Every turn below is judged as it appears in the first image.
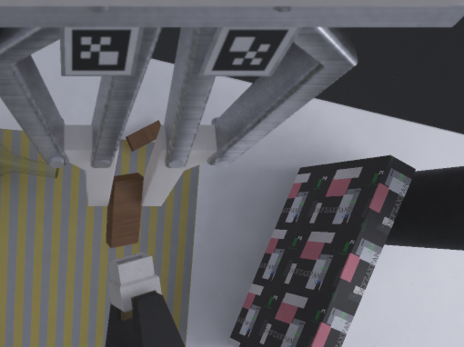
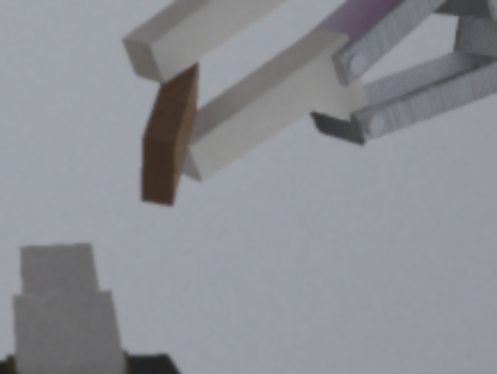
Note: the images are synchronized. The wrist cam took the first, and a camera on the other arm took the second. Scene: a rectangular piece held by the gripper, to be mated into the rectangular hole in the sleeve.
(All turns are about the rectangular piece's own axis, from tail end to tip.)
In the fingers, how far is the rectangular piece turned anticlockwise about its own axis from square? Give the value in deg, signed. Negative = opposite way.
21
